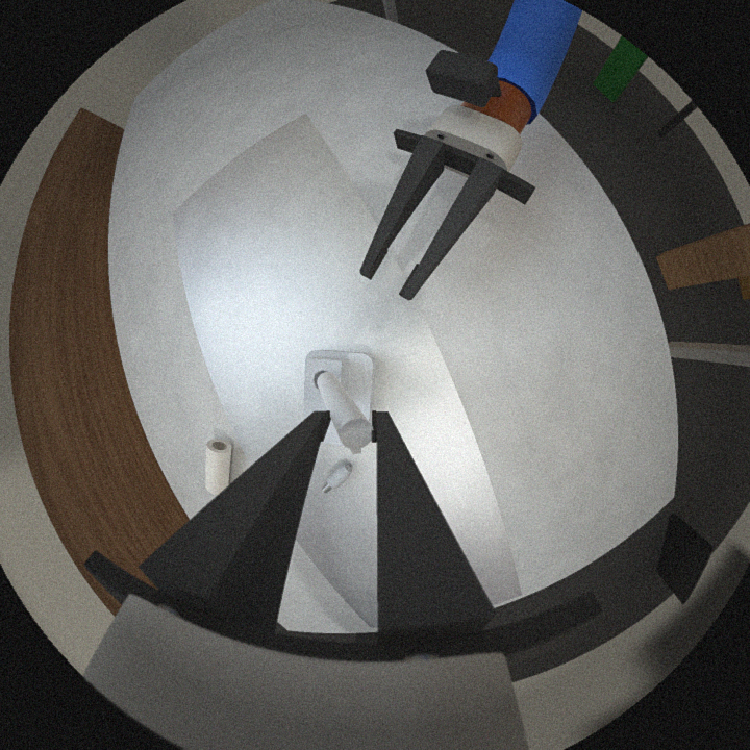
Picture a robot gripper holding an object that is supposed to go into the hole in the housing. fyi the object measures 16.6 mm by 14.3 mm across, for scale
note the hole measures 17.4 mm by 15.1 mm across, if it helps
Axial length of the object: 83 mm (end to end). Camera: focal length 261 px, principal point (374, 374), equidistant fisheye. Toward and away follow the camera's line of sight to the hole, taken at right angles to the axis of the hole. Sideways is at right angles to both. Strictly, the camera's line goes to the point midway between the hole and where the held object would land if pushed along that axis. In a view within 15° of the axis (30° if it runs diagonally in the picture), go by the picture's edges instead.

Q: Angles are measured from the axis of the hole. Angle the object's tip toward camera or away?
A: toward

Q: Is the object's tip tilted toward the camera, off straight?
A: No.

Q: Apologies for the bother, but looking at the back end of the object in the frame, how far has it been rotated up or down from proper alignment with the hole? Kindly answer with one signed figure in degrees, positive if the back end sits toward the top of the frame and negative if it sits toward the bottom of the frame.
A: -17°

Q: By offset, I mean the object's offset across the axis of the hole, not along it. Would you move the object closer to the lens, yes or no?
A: No

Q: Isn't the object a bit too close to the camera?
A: Yes
